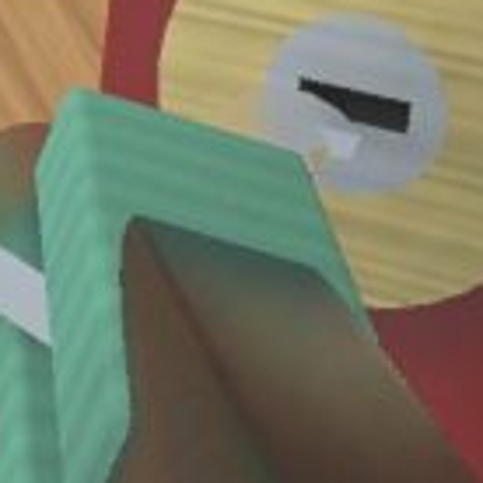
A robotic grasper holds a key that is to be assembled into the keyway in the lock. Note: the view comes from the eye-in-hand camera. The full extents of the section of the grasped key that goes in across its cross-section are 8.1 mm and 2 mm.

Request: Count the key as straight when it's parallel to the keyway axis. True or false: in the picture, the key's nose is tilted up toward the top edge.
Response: False
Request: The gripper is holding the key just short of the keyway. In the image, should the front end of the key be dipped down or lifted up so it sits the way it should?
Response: up
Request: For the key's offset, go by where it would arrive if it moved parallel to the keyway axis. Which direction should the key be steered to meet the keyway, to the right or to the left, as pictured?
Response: It should be steered to the right.
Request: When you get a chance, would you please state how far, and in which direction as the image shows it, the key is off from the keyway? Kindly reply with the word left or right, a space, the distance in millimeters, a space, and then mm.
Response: left 2.0 mm
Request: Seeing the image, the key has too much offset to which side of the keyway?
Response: The left
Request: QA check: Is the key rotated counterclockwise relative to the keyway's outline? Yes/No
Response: No
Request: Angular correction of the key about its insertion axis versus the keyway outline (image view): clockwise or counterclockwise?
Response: counterclockwise
